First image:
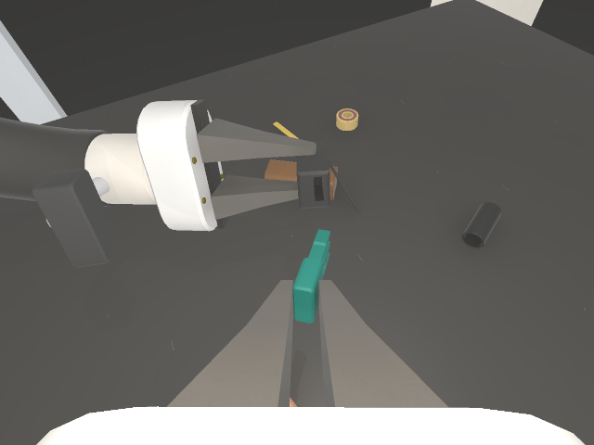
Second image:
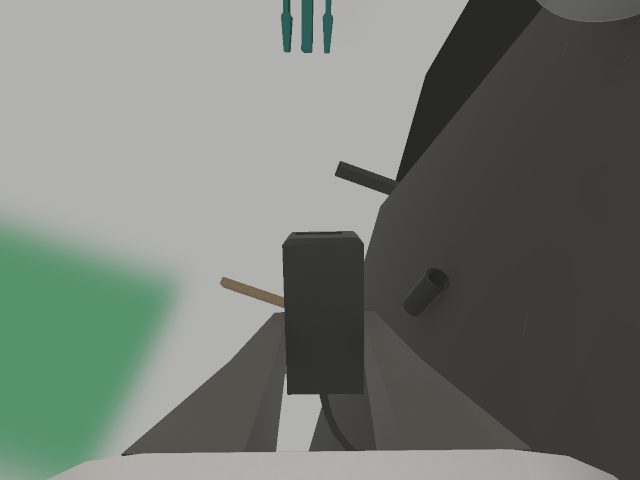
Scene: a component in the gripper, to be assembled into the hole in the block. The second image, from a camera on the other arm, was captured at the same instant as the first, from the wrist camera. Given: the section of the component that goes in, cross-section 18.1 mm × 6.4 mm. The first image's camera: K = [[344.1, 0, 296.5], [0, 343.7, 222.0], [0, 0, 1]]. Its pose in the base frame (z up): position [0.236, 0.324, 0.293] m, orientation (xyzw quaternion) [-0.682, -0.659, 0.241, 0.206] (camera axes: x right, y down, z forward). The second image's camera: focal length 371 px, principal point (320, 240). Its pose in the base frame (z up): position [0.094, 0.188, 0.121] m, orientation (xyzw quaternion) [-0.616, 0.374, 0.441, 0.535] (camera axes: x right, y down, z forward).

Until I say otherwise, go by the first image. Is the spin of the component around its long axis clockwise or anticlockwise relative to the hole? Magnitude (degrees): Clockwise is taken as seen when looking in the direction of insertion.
clockwise, 2°
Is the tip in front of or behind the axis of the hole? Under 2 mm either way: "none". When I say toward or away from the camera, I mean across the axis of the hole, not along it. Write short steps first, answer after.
The first image: tip at (324, 242), hole at (319, 189)
The second image: tip at (307, 52), hole at (318, 233)
Let g be the gap along the axis, d the offset away from the first image's camera, and s the offset to the right in the first image
s ≈ -0.3 mm
In the first image it looks 27.8 mm out along the axis: 0.46 g + 0.89 d = 27.8
In the second image it looks 65.9 mm out along the axis: 0.99 g + 0.01 d + 0.13 s = 65.9
Solving: g = 66.6 mm, d = -3.2 mm
Answer: in front
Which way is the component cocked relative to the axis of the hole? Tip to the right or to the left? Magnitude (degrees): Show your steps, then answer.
Tip at (324, 242)
30 mm back along its center line: (310, 283)
If it were straight, that would be at (328, 281)
The difference has a component of 17.7 px to the left
At about 2.22 px/mm, that's 17.7 / 2.22 = 8.0 mm
Its back end leans asin(8.0 / 30) = 15° that way, so its tip points to the right
Answer: right, 15°
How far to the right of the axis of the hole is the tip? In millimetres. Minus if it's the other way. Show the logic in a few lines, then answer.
Tip at (324, 242), hole at (319, 189)
Gap along the axis ≈ 66.5 mm
Pushed straight in, it lands at (318, 185)
Its miss has a component of 0.4 px to the left
Scale that way ≈ 1.46 px/mm
Offset = 0.4 / 1.46 = 0.3 mm
Answer: -0.3
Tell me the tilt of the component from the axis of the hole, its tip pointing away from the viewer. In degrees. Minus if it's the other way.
-2
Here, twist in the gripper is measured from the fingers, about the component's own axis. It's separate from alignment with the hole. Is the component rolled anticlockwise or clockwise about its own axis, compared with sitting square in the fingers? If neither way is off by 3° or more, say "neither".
neither
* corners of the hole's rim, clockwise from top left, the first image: (313, 177), (323, 176), (324, 200), (314, 201)
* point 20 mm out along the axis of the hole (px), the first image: (320, 203)
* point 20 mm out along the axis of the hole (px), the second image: (317, 181)
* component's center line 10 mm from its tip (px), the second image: (307, 20)
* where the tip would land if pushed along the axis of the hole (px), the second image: (311, 233)
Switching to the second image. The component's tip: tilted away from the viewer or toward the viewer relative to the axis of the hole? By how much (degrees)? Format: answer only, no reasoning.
away, 15°
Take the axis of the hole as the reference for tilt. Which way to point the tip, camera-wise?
Toward the camera.
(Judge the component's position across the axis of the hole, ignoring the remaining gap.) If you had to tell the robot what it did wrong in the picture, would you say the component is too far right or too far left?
I'd say it's too far left.
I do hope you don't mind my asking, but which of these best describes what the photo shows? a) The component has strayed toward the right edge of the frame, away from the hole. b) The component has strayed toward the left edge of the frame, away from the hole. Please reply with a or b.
b
